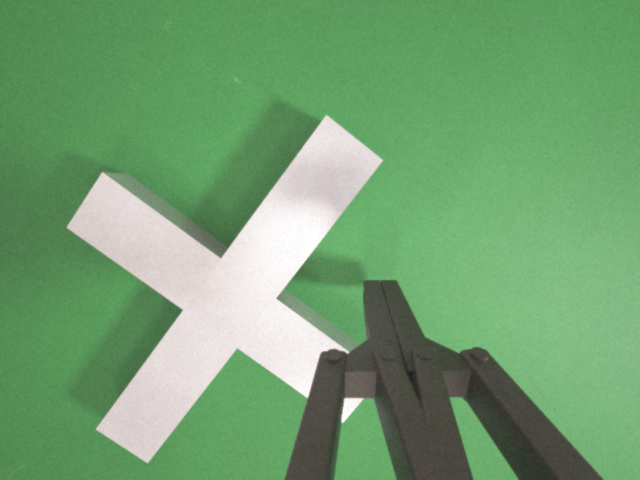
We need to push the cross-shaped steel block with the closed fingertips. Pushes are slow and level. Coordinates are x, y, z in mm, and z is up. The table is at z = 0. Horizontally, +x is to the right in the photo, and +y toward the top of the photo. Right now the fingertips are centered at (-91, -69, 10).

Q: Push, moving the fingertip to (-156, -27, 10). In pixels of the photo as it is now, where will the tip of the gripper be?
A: (217, 188)

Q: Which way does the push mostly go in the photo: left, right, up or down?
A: left

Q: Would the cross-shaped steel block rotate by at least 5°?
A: Yes.

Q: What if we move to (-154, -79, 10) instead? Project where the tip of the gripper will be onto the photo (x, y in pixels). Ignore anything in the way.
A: (226, 313)

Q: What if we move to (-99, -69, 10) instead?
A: (360, 290)
